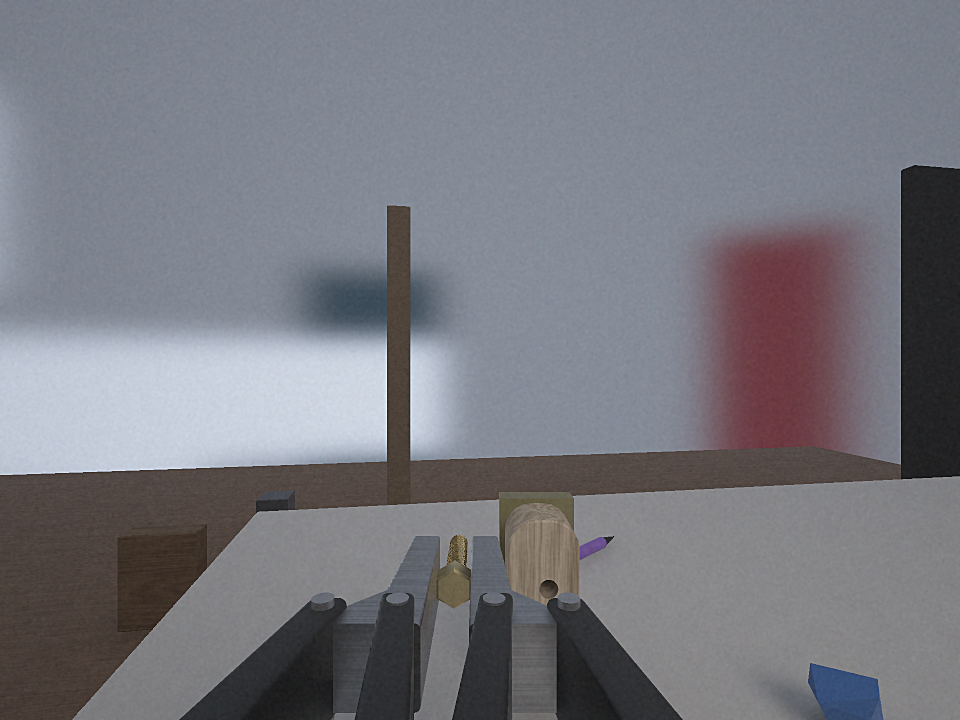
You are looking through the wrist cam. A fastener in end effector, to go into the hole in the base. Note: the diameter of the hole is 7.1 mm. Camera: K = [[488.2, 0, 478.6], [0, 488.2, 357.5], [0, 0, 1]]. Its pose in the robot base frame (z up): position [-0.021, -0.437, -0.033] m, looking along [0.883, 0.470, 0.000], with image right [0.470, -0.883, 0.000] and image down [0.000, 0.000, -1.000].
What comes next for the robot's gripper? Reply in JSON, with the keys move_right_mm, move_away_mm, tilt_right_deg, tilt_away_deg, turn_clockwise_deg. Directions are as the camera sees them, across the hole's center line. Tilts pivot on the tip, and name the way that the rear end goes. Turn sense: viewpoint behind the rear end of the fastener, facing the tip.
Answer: {"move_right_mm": 29.2, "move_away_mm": 29.1, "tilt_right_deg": 0, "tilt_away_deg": 0, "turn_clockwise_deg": 0}
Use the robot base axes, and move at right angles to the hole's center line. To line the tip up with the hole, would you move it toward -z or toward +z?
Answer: -z
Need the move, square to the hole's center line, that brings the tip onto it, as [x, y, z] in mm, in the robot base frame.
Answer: [15.4, -28.9, -25.1]
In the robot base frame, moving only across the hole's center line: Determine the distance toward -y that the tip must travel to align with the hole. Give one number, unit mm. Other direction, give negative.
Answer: +28.9
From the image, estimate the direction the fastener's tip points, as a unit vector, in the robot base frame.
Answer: [0.88, 0.47, 0.00]
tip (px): x=458, y=543
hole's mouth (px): x=548, y=589
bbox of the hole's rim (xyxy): [539, 579, 558, 598]
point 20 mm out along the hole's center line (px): x=557, y=617
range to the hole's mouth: 20.3 cm
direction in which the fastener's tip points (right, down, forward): [0.00, 0.00, 1.00]
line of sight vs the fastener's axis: 21°
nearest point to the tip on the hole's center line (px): x=557, y=618
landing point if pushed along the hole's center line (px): x=461, y=522
